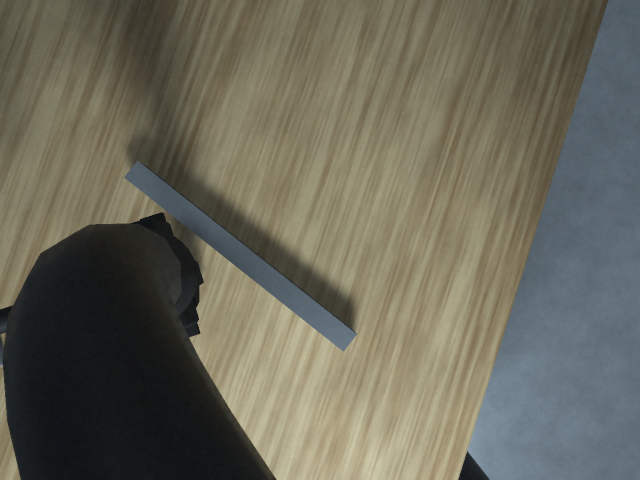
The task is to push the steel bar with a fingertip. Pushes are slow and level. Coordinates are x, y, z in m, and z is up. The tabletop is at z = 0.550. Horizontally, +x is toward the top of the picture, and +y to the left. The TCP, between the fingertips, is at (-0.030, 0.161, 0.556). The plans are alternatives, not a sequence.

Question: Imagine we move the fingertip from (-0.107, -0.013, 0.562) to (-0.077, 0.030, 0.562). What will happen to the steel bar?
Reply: It slides along with almost no turn.

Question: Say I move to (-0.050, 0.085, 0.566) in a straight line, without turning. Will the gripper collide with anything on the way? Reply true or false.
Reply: true

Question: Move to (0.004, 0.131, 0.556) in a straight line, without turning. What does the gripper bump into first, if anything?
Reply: The steel bar
